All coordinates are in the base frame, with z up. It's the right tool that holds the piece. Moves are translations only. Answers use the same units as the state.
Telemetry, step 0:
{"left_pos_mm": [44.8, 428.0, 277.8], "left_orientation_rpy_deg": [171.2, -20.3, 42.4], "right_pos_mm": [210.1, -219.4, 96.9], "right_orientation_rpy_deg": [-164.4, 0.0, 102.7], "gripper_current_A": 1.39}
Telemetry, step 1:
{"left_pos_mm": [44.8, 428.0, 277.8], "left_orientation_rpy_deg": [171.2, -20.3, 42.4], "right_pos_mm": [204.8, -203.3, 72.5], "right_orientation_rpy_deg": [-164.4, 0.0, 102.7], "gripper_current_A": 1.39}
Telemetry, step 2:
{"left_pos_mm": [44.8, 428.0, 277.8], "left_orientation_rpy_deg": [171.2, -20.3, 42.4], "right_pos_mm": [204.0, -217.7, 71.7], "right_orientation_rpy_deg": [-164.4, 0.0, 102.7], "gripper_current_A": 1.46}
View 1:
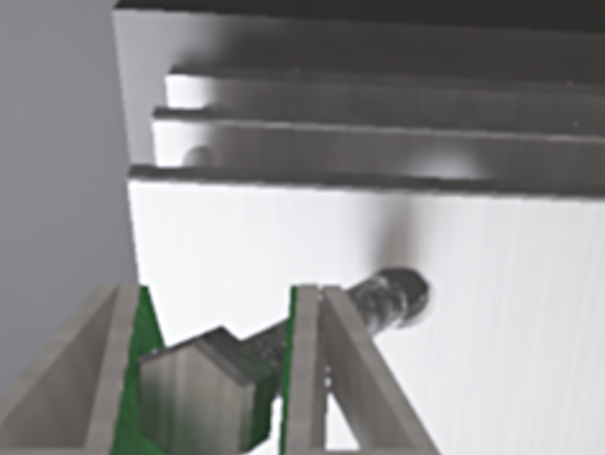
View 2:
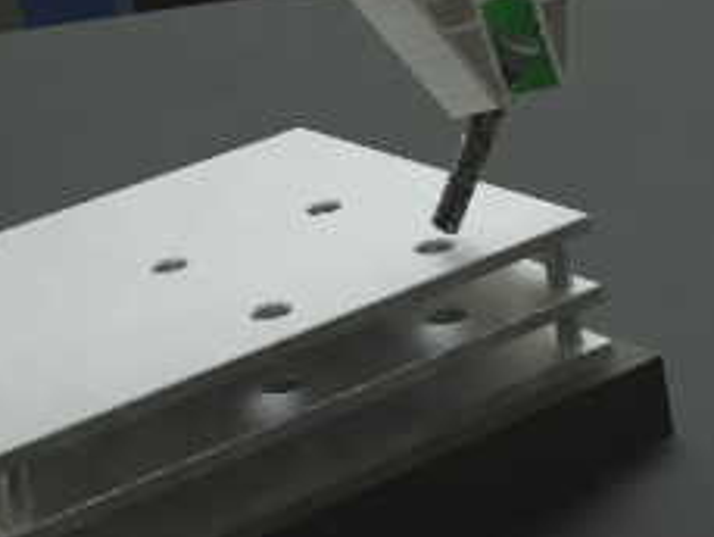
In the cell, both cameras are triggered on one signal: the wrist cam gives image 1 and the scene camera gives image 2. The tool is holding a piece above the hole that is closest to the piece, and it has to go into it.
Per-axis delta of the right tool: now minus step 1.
[-0.8, -14.4, -0.8]
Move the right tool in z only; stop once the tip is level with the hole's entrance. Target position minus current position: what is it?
[0.0, 0.0, -3.5]
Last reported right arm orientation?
[-164.4, 0.0, 102.7]
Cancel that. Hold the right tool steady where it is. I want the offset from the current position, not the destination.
[0.0, 0.0, 0.0]
